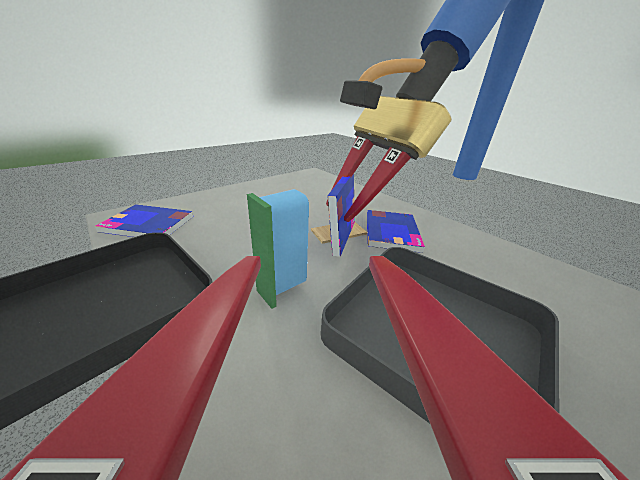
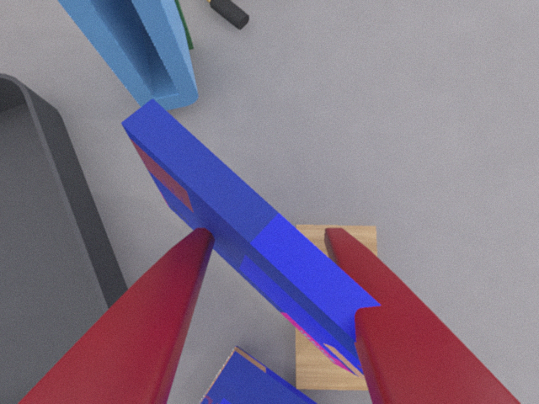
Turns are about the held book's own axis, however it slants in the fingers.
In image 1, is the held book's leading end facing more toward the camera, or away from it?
Toward

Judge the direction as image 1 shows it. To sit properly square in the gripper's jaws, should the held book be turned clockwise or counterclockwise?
Clockwise

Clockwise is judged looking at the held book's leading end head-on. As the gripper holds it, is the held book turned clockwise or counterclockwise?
Counterclockwise

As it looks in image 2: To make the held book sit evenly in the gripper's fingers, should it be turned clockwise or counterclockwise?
Counterclockwise

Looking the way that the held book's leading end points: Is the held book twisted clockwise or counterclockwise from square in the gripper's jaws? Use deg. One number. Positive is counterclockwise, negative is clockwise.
-10.8
